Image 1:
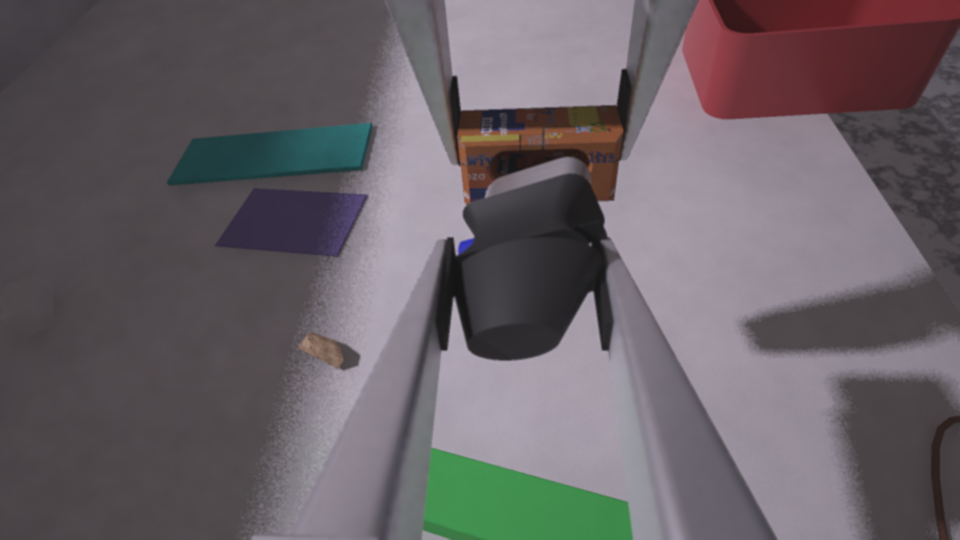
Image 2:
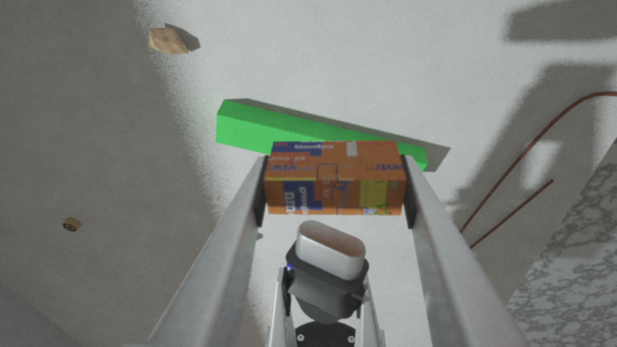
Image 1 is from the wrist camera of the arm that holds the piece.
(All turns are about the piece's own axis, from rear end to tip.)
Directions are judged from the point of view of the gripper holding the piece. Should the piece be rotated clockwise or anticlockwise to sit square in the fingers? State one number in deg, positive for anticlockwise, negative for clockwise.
-23
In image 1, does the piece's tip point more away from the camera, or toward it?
away
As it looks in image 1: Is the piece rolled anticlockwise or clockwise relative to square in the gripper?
anticlockwise
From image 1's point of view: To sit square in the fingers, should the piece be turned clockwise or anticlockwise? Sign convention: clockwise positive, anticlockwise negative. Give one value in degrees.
23
